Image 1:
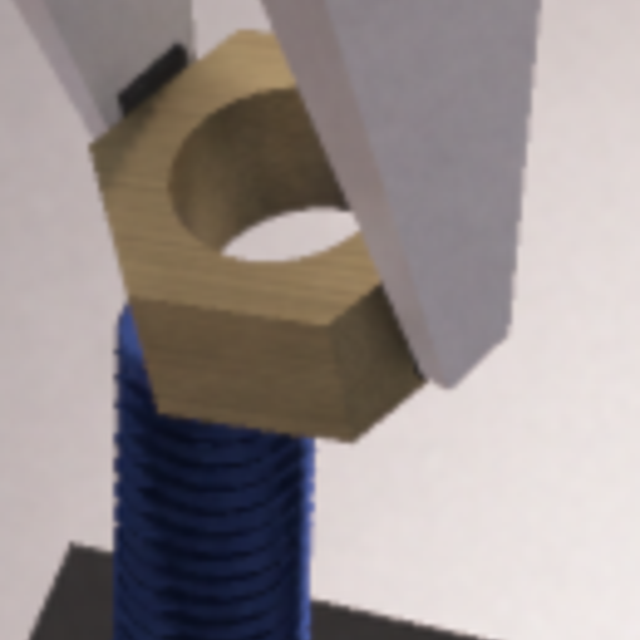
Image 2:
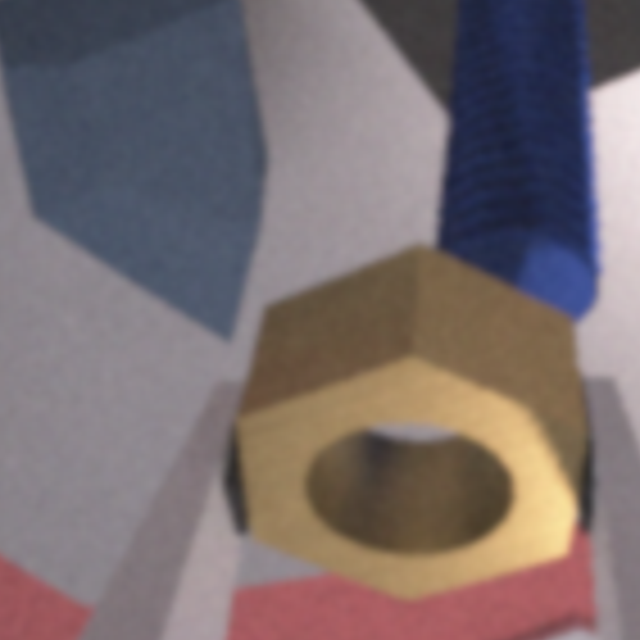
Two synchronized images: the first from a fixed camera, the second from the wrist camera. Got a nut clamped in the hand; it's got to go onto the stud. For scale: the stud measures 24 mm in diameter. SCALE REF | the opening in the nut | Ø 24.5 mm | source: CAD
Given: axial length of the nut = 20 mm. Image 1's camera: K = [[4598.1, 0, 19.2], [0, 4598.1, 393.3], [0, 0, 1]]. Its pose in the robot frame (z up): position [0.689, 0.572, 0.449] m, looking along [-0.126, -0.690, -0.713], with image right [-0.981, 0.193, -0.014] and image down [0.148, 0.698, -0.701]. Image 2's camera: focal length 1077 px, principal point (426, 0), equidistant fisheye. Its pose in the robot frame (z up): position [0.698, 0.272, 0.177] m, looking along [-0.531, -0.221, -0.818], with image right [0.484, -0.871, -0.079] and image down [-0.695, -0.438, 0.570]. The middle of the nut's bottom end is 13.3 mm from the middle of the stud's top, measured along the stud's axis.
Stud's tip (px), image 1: (217, 329)
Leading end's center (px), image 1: (309, 294)
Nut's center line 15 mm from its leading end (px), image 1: (289, 205)
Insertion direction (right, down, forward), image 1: [0.01, 0.70, 0.71]
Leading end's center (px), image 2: (417, 376)
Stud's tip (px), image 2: (516, 293)
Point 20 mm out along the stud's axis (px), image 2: (512, 415)
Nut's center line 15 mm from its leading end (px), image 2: (412, 460)
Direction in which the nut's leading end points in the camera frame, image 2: [0.03, -0.40, 0.92]
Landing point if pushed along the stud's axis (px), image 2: (425, 298)
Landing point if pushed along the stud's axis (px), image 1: (305, 379)
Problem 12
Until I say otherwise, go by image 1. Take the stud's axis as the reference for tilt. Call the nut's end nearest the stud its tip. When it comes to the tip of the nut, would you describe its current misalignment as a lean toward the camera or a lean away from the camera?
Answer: Away
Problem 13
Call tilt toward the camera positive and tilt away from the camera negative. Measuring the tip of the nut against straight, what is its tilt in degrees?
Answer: -6°
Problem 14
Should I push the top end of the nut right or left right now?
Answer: Right
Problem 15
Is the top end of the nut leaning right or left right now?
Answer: Left
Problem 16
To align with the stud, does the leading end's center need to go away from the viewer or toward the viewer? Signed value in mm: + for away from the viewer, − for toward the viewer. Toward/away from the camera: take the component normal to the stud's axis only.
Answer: 7.5
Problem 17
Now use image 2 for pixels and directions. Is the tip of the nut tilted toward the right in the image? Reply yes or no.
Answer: no
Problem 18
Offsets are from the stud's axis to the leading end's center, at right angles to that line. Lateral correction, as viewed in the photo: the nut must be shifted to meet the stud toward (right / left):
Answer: Right
